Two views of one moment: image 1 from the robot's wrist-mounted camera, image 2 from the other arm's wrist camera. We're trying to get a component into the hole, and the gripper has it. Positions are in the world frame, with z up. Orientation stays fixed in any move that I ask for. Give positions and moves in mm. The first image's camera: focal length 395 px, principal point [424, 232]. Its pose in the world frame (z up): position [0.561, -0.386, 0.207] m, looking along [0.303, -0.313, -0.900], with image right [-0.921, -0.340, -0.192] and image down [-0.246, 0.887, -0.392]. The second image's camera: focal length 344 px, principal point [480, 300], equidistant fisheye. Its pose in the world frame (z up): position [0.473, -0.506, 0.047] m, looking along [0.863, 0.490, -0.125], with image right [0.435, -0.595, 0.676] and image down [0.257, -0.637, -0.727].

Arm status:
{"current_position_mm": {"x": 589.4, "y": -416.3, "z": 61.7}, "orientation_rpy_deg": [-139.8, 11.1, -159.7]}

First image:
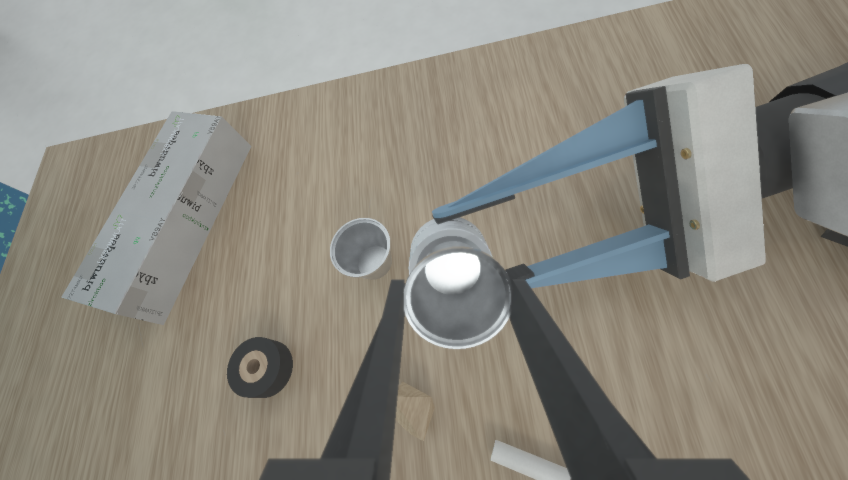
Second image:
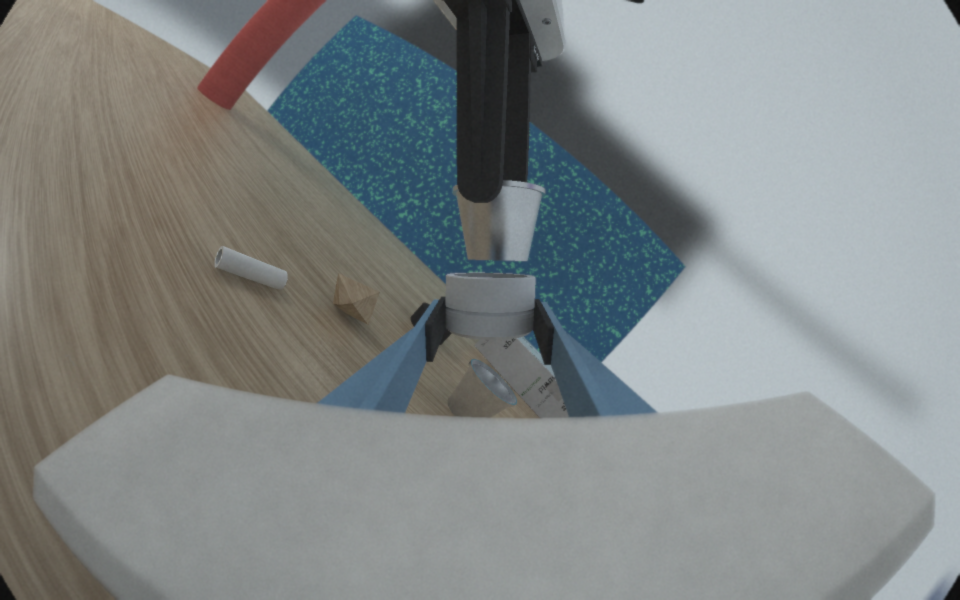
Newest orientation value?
[-139.8, 11.1, -159.7]
